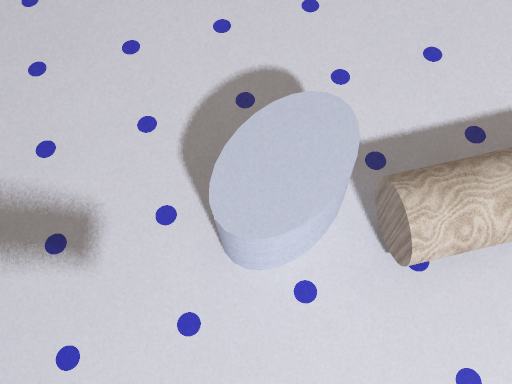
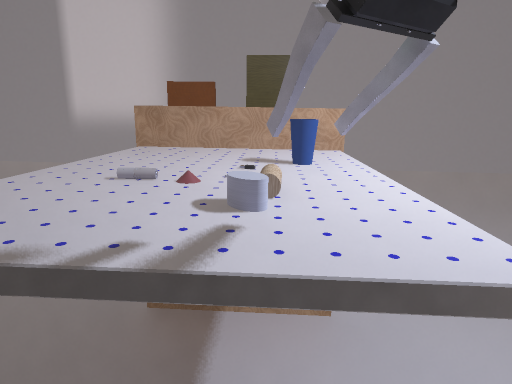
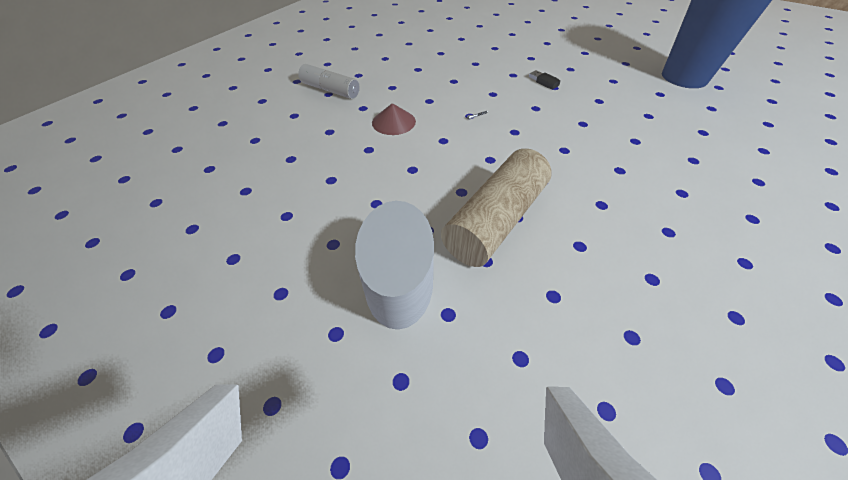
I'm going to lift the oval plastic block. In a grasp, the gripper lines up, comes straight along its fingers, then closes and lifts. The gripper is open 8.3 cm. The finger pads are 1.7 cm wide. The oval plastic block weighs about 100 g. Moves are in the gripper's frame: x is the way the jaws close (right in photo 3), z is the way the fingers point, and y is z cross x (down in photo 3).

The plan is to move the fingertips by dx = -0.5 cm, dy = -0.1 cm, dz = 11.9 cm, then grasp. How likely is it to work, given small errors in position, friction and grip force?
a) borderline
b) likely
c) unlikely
a
